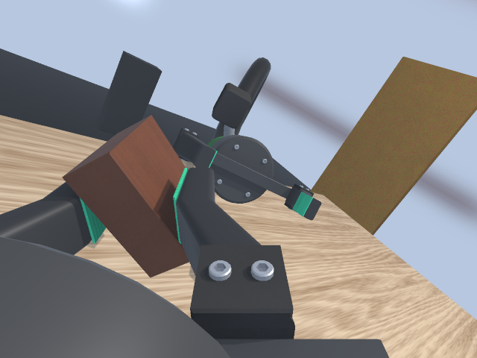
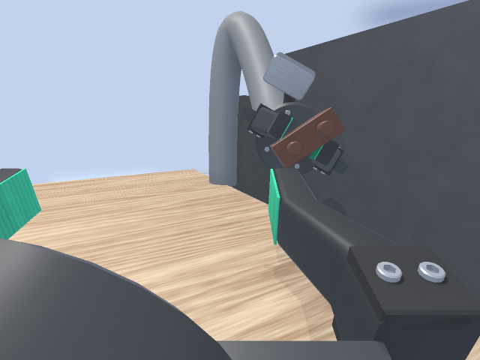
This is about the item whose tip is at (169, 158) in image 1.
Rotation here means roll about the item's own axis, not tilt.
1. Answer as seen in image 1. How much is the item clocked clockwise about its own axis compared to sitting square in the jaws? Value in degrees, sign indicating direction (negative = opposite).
-27
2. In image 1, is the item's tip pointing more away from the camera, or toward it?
away
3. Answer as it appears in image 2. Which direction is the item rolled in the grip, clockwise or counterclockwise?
clockwise
